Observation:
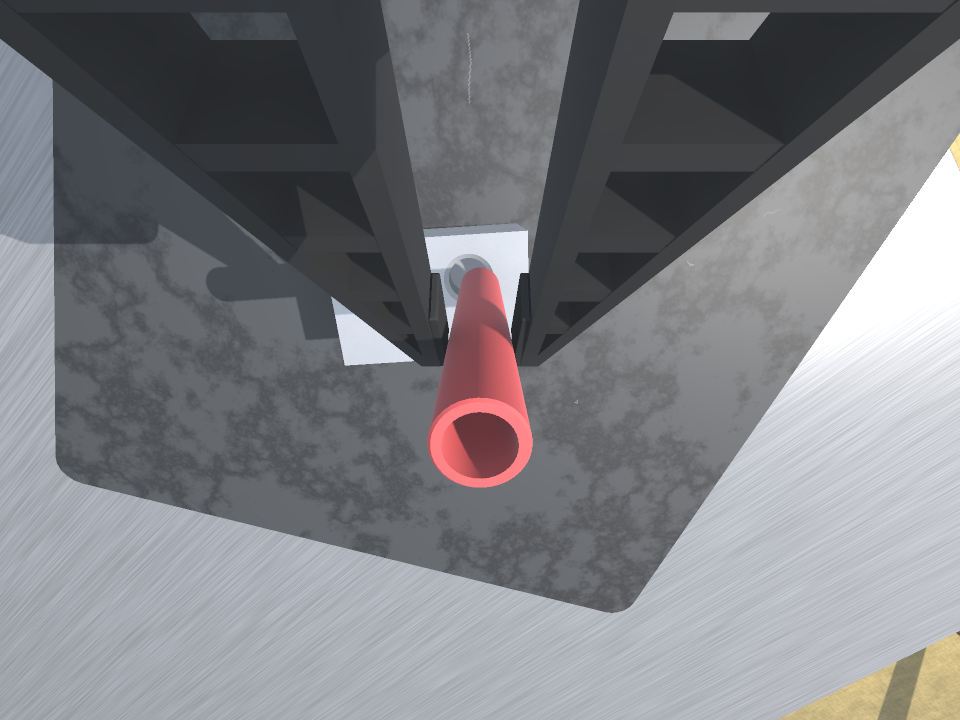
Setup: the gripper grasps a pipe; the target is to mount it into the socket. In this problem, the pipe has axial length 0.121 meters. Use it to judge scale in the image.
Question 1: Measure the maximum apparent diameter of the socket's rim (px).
41
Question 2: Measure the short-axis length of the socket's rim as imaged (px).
40
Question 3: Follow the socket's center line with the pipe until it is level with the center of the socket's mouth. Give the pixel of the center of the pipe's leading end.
[479, 286]
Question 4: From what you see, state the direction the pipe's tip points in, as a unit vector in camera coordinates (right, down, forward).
[0.00, -0.37, 0.93]
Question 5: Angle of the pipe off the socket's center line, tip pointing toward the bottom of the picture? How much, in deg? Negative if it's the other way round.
0
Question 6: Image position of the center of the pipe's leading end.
[479, 287]
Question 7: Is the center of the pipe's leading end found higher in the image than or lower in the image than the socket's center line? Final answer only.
lower
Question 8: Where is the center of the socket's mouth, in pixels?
[469, 279]
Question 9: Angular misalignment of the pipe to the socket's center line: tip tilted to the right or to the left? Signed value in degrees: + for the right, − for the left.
+1
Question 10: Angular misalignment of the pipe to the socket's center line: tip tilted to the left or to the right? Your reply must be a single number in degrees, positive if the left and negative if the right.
-1
